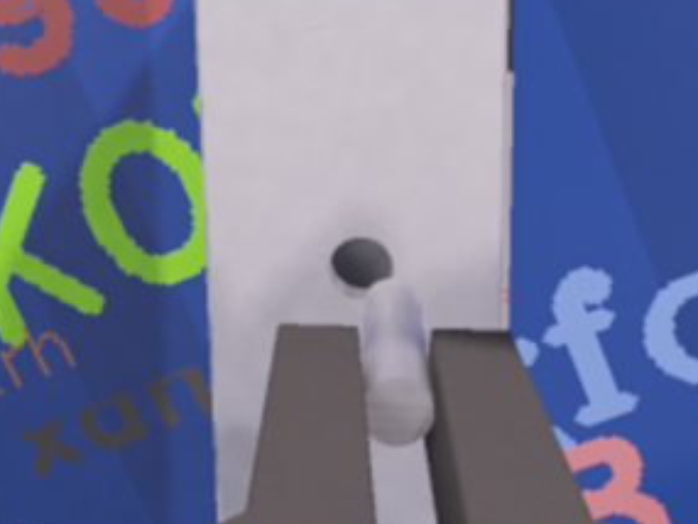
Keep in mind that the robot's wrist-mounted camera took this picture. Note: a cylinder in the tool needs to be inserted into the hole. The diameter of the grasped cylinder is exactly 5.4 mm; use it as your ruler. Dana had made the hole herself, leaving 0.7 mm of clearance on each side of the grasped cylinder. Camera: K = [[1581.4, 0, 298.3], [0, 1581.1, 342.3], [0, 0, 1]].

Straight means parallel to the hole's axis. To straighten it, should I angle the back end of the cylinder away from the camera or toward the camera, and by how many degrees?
Away from the camera, 2.5 degrees

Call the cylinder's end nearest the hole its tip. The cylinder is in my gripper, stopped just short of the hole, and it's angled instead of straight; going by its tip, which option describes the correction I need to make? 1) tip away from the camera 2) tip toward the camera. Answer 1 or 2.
2

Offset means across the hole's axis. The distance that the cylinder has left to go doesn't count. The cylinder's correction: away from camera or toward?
Away from the camera.

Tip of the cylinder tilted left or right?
Left

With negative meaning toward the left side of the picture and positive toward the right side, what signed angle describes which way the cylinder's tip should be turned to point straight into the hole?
+1.8°

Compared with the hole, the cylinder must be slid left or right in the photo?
Left

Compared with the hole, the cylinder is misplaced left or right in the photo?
Right

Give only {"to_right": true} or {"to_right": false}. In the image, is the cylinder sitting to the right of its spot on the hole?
{"to_right": true}
